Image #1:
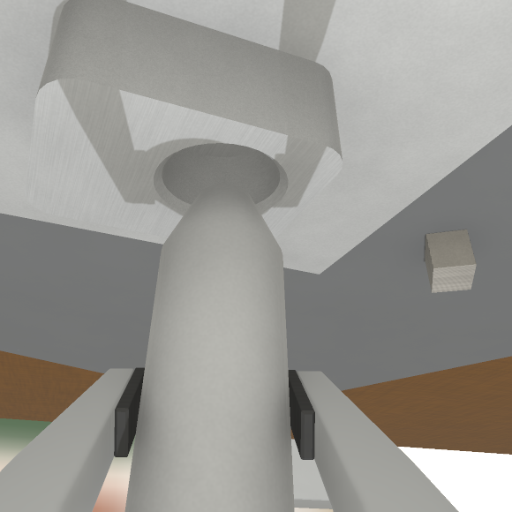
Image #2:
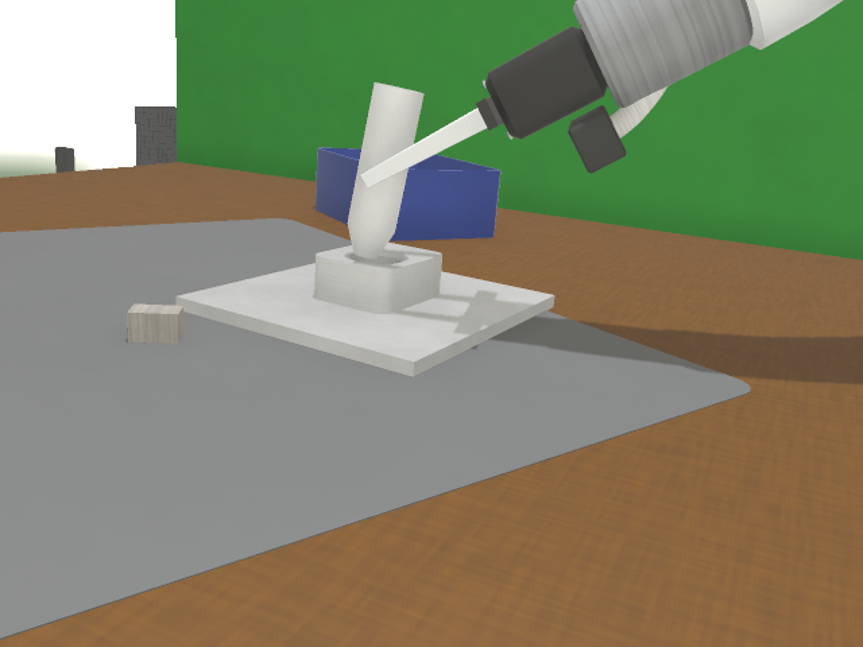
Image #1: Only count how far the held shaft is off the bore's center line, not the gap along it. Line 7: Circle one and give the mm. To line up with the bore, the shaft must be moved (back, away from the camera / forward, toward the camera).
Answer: Forward, toward the camera, 6.8 mm
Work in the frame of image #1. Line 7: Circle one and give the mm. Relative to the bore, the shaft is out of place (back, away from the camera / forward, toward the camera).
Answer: Back, away from the camera, 6.8 mm
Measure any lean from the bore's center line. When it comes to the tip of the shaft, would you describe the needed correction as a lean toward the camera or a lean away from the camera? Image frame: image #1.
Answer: Toward
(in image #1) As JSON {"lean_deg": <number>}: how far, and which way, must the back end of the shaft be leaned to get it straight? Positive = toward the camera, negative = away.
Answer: {"lean_deg": -8}
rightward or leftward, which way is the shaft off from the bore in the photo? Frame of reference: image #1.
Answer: rightward
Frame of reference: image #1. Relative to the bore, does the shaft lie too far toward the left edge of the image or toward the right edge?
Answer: It lies too far toward the right edge.
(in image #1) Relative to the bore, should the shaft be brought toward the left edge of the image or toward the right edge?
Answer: It should be brought toward the left edge.
